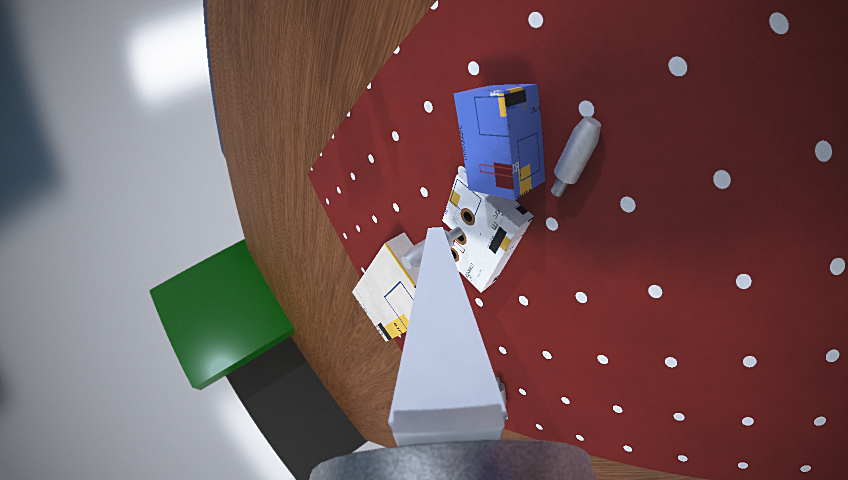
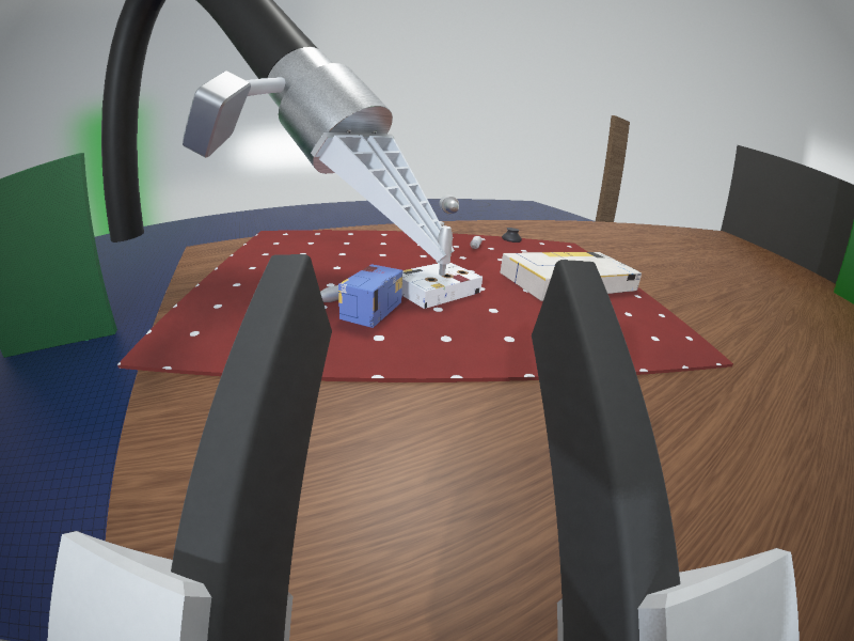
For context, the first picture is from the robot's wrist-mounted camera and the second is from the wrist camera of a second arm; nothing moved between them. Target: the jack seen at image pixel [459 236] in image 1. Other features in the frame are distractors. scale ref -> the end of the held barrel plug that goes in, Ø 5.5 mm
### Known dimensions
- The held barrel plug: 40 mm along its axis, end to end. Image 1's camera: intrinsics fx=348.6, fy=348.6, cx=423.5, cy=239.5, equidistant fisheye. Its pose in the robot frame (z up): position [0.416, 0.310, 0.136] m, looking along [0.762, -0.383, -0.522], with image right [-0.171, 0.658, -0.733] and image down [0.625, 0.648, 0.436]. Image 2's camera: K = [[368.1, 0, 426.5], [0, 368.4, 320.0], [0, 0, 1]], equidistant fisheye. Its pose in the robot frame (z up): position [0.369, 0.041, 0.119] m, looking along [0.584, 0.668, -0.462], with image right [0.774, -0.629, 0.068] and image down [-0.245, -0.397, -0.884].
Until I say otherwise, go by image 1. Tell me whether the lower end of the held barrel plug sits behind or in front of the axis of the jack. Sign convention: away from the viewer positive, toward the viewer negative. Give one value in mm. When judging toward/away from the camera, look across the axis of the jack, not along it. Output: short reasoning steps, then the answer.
Image 1: tip at (459, 230), jack at (459, 236)
Image 2: tip at (441, 274), jack at (447, 275)
Let g be the gap along the axis, d the offset away from image 1's camera, and s the offset downward in image 1
s ≈ -3.0 mm
In image 1 it looks -1.8 mm out along the axis: 0.8 g + 0.6 d + 0.01 s = -1.8
In image 2 it looks -4.5 mm across the axis (right is positive): 0.94 d - 0.34 s = -4.5
Solving: g = 2.2 mm, d = -5.9 mm
So: -5.9
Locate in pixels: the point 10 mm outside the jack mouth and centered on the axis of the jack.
(448, 244)
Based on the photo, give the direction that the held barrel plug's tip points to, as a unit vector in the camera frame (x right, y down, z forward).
[0.74, -0.43, 0.52]
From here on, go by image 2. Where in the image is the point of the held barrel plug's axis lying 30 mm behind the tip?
(445, 239)
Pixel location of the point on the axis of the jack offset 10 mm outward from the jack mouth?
(448, 264)
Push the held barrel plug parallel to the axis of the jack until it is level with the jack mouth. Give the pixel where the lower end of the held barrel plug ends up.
(441, 277)
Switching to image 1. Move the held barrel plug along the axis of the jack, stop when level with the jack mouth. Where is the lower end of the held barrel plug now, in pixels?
(462, 229)
